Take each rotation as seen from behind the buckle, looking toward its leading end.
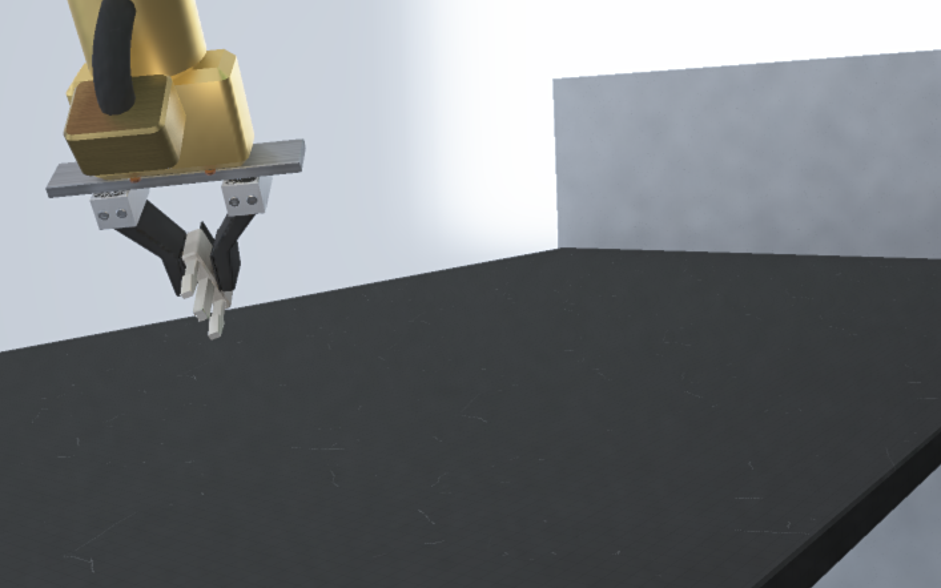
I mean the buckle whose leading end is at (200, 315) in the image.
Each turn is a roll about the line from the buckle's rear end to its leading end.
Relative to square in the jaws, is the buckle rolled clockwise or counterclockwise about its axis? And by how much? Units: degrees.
Clockwise, 16°
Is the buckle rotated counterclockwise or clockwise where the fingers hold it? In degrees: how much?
Clockwise, 16°
